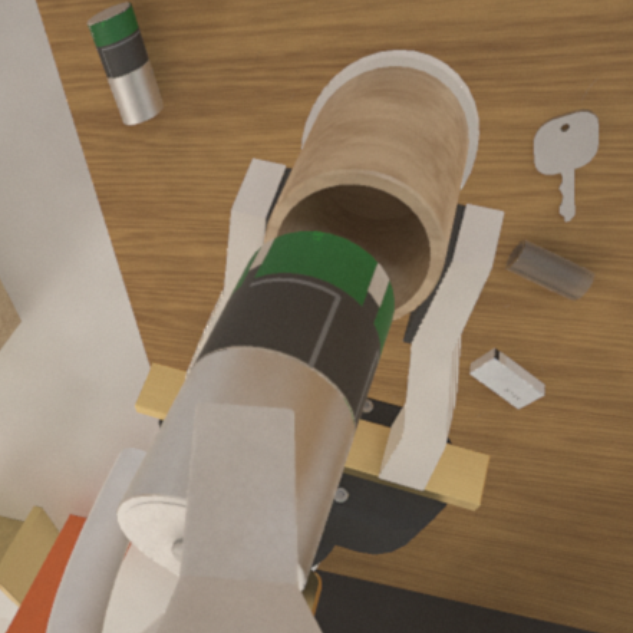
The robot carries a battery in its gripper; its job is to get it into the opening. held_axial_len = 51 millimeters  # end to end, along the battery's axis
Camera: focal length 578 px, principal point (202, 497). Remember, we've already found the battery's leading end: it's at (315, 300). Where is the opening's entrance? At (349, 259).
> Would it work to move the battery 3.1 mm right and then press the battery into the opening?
No. Swing the battery's rear end 2° right, pivoting on its tip. Then make that move, and guide it straight in.

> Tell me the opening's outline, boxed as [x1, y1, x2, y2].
[274, 184, 430, 320]

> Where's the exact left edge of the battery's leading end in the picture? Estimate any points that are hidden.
(244, 275)

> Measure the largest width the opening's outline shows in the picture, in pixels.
156

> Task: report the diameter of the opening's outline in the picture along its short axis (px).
135

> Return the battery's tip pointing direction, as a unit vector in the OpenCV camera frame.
[0.37, -0.81, 0.45]

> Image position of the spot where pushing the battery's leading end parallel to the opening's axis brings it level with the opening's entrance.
(332, 255)
